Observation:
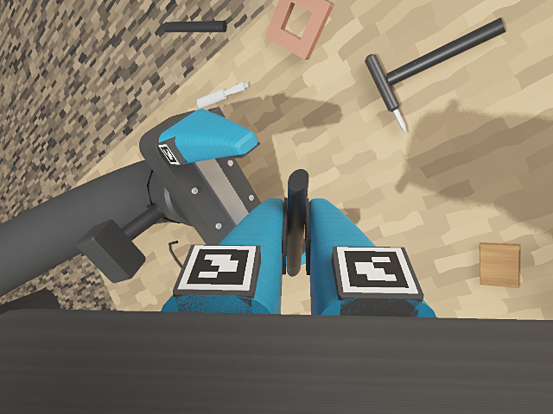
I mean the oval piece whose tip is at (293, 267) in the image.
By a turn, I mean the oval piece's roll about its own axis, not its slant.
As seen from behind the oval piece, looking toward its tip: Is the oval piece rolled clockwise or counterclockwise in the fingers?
Clockwise
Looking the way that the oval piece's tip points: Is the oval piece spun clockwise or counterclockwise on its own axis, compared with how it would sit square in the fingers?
Clockwise
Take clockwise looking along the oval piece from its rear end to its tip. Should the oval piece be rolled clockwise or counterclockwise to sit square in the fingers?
Counterclockwise
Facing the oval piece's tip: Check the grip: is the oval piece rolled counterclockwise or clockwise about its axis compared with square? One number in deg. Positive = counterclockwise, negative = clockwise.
20.0
